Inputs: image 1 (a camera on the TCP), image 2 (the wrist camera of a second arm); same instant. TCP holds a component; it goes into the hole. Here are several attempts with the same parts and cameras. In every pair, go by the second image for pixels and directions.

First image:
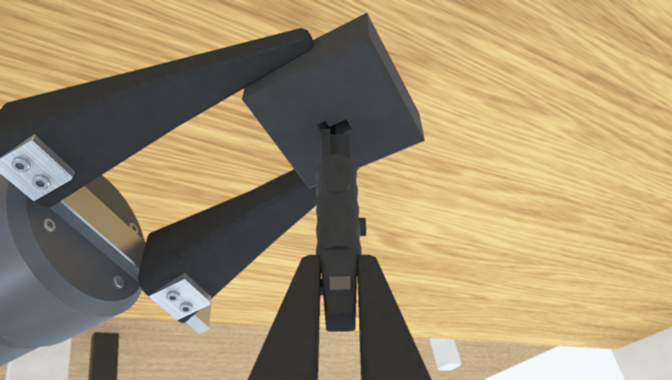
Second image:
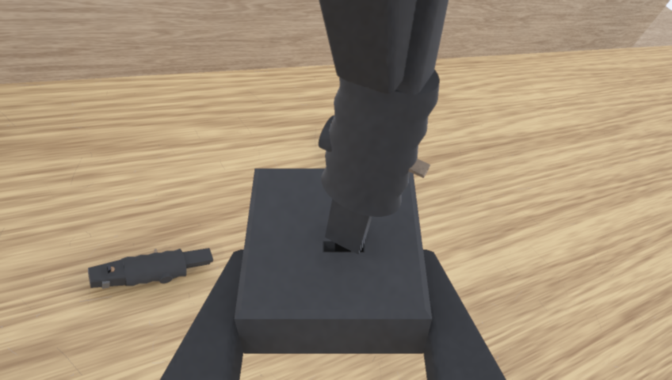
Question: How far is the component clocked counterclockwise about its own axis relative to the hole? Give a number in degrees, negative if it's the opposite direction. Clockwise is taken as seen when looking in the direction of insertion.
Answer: -28
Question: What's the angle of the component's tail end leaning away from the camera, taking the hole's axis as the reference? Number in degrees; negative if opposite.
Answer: -2
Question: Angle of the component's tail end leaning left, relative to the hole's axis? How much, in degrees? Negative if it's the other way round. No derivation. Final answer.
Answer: -7
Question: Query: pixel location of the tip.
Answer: (349, 233)
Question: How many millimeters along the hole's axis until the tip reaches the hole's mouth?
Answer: 2.1 mm

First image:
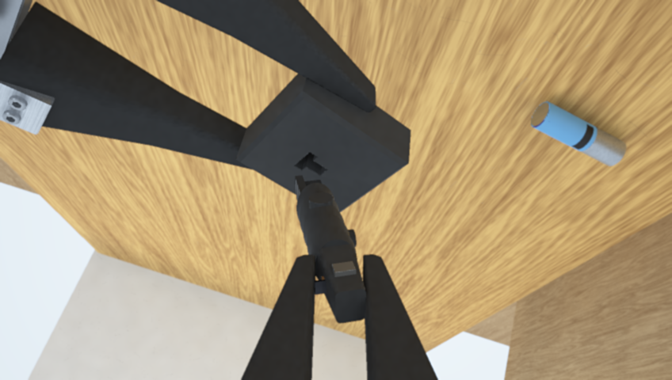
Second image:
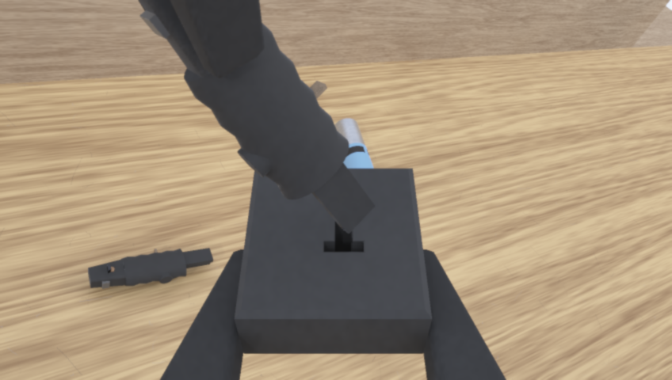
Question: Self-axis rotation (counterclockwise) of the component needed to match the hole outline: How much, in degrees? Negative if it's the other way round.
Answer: -39
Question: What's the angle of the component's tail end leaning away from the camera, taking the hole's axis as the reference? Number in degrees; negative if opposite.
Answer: 1
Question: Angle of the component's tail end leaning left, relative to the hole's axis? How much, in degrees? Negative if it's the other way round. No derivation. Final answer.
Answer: 29
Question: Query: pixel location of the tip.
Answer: (351, 212)
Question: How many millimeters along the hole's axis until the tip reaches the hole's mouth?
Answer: 7.5 mm

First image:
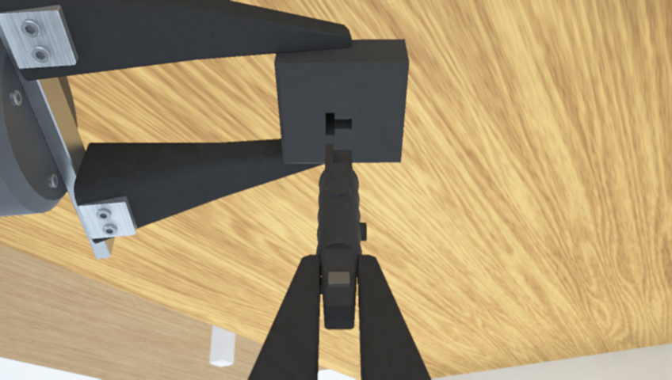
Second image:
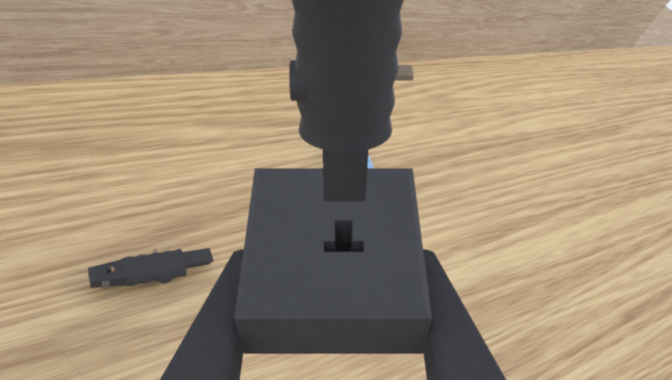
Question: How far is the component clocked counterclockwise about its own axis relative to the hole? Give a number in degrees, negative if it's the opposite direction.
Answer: 0
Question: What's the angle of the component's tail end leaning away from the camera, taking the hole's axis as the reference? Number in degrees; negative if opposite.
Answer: 0
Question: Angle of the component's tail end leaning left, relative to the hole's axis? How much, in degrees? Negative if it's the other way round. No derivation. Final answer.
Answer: 0
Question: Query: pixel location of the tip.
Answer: (344, 186)
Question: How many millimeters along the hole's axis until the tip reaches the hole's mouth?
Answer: 17.1 mm

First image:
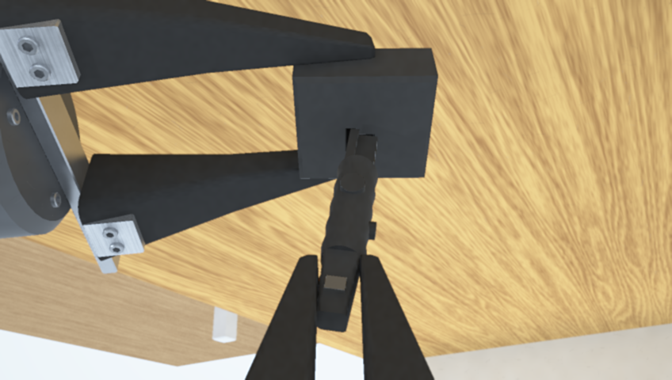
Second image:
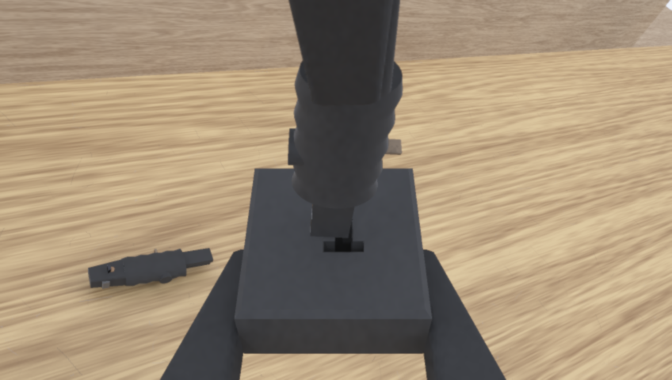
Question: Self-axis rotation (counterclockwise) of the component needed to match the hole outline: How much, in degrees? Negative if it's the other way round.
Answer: 0
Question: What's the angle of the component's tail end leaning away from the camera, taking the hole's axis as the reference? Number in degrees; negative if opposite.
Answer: -9
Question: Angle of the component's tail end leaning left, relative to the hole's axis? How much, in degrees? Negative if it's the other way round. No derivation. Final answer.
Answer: -5
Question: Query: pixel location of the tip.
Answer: (329, 221)
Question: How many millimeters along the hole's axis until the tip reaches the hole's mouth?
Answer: 3.8 mm

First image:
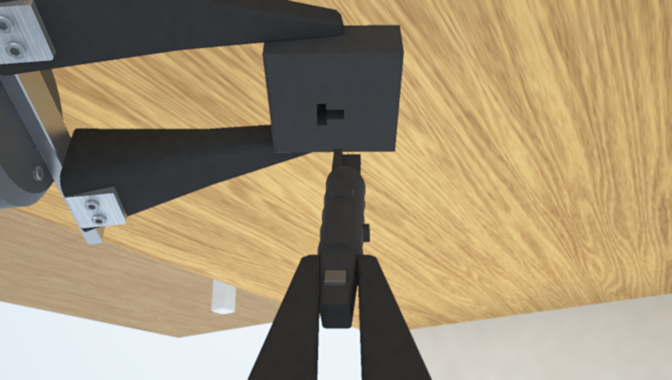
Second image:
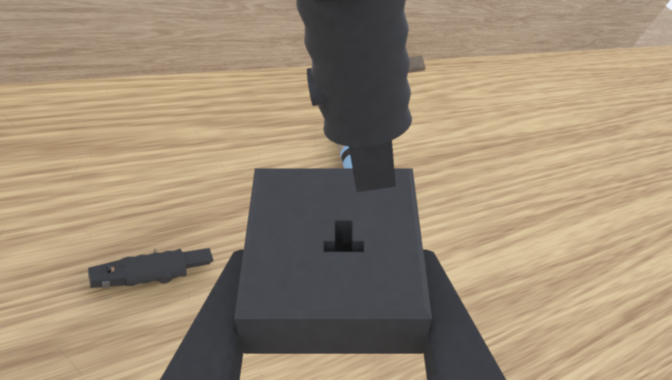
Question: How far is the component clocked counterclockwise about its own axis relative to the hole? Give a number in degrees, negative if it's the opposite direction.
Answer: 4
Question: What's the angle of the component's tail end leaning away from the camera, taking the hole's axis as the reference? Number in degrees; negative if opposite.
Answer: -4
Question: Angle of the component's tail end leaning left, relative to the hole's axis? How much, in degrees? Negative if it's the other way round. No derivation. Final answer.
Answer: 7
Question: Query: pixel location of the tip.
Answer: (373, 175)
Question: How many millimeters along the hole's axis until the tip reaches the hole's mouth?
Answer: 14.5 mm
